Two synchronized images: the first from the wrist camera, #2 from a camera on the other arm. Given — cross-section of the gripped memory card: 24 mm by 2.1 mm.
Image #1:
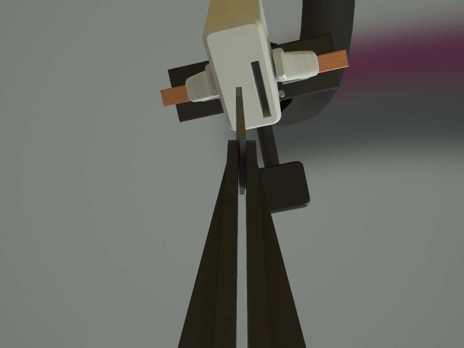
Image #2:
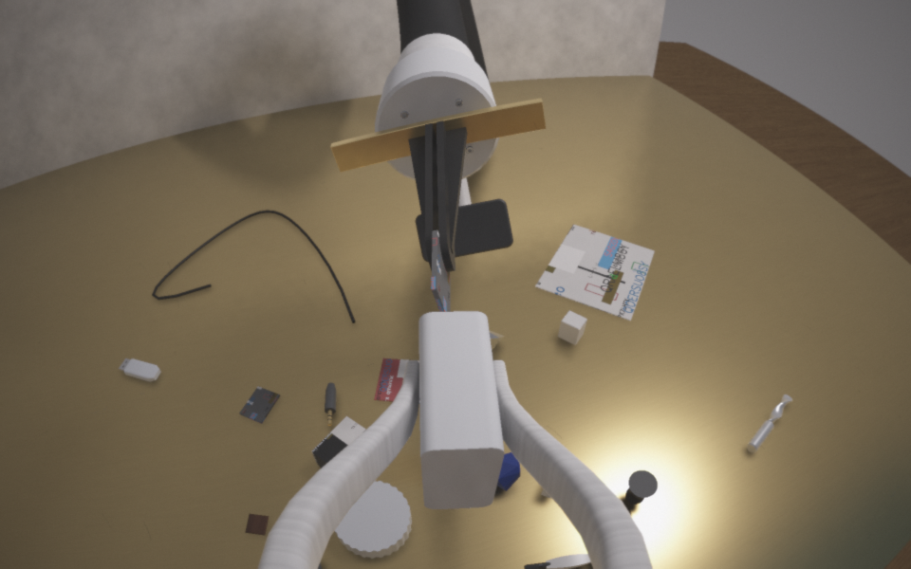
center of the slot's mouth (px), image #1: (260, 90)
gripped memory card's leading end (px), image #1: (238, 114)
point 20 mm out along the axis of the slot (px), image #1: (262, 114)
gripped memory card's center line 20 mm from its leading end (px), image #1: (241, 146)
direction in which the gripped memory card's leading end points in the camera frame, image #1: [-0.03, -0.65, 0.76]
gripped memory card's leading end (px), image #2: (441, 309)
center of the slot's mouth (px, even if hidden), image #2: (468, 341)
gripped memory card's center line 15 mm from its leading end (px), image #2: (441, 280)
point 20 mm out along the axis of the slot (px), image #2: (464, 301)
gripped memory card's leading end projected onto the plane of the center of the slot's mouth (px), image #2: (442, 341)
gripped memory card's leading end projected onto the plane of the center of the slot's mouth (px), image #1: (239, 95)
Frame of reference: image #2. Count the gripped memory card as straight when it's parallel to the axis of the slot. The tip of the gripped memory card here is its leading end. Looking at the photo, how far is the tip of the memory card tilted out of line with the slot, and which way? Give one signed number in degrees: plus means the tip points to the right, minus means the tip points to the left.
-2°
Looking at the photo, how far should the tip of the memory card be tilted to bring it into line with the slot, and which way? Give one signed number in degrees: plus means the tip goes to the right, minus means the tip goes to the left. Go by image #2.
2°
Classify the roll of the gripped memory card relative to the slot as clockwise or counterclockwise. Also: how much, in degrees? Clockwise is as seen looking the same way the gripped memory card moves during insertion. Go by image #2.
13° clockwise
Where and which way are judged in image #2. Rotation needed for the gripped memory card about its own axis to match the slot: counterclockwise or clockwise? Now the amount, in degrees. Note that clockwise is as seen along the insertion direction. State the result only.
13° counterclockwise
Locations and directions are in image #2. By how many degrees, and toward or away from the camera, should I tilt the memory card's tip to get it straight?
5 degrees, toward the camera.
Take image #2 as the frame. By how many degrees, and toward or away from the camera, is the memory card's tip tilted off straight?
5 degrees, away from the camera.
